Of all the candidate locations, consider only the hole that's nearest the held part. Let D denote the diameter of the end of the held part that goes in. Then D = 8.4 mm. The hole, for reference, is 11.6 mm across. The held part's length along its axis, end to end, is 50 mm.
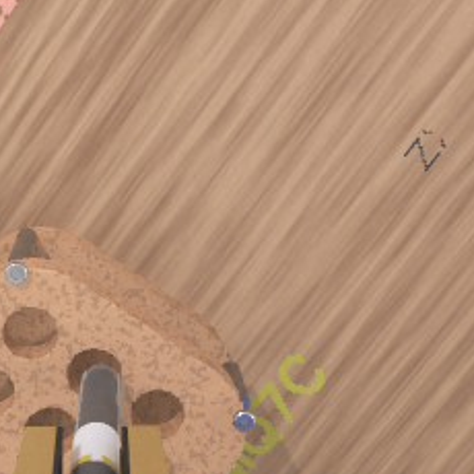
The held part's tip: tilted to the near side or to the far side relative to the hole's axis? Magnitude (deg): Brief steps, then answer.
If it were straight, the held part would be seen about 28° from end-on
It's seen about 27° from end-on
Its back end leans 28 - 27 = 1° to the near side, so its tip points to the far side
Answer: far side, 1 degree
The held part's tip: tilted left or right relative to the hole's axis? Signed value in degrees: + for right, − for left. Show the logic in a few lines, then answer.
Tip at [101, 380]
30 mm back along its center line: [95, 461]
If it were straight, that would be at [98, 464]
The difference has a component of 3.6 px left
At about 5.71 px/mm, that's 3.6 / 5.71 = 0.6 mm
Its back end leans asin(0.6 / 30) = 1° that way, so its tip points right
Answer: 1
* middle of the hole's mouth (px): [94, 375]
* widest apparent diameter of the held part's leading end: 36 px
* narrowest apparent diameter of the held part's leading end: 33 px
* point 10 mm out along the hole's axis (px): [93, 399]
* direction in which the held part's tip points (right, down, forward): [0.02, -0.18, 0.98]
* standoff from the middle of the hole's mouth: 2.1 mm
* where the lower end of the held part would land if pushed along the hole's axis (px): [101, 376]
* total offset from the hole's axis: 1.5 mm
